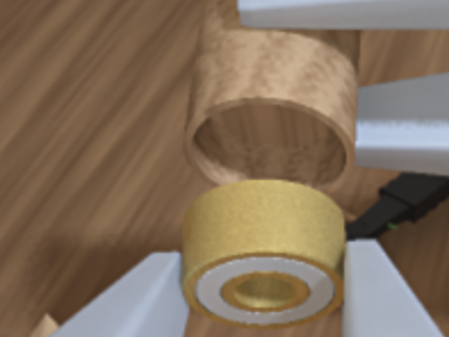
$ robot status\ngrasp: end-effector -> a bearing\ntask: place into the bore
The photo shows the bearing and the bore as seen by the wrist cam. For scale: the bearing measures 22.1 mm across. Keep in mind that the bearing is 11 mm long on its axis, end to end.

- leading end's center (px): [264, 225]
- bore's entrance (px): [269, 154]
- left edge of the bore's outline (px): [191, 146]
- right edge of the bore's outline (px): [346, 163]
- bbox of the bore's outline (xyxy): [191, 104, 346, 199]
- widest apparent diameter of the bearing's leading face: 160 px
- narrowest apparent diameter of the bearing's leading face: 86 px
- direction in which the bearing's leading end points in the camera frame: [-0.06, -0.90, 0.44]
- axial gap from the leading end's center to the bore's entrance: 13.5 mm
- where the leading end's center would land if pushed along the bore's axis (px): [271, 147]
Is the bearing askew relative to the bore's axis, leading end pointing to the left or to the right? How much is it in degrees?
left, 5 degrees
